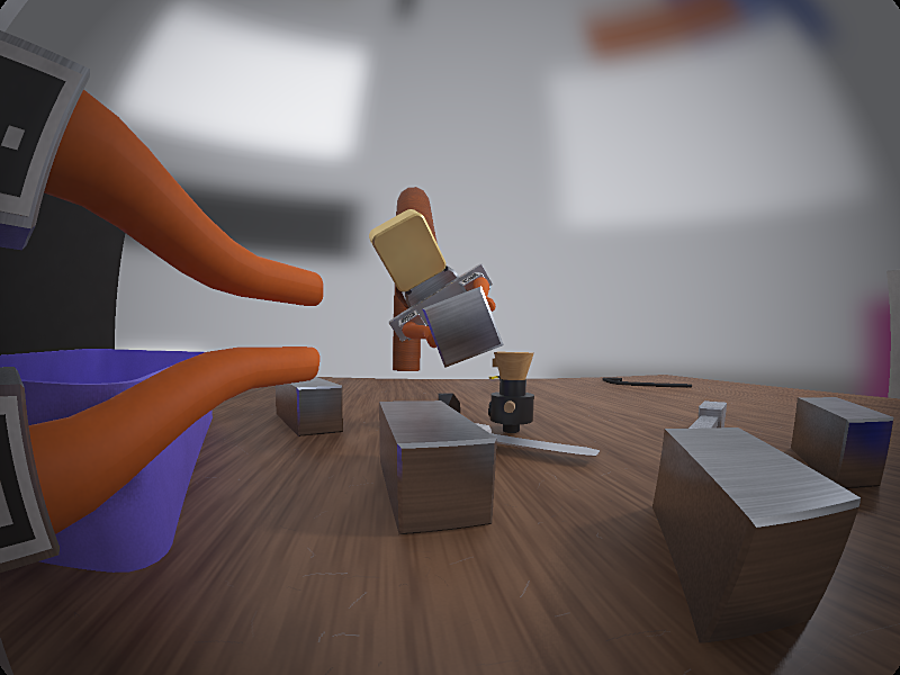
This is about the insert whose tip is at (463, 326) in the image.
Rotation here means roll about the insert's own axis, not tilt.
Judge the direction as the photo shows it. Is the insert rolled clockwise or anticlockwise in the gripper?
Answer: Clockwise
